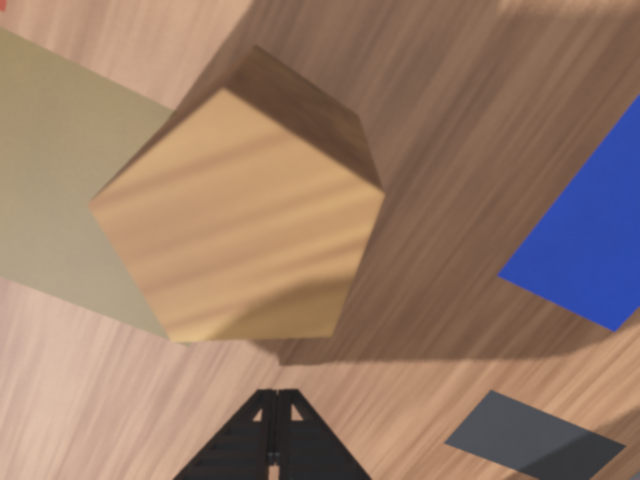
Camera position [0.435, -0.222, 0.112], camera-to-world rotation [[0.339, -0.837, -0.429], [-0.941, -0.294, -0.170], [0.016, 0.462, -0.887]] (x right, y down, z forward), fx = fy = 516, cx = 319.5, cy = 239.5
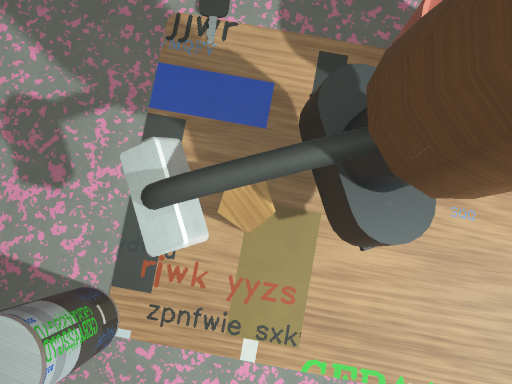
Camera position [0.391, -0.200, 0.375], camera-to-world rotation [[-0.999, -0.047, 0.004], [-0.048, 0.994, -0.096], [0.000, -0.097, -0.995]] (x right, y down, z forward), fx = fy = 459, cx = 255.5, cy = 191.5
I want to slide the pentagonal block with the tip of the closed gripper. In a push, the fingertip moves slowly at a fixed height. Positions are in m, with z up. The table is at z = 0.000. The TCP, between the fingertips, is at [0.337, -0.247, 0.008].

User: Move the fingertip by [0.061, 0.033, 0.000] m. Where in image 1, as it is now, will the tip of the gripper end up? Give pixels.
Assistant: [215, 148]

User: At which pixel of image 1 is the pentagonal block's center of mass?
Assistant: [255, 185]

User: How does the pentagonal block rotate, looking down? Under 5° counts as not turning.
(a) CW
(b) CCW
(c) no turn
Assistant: a
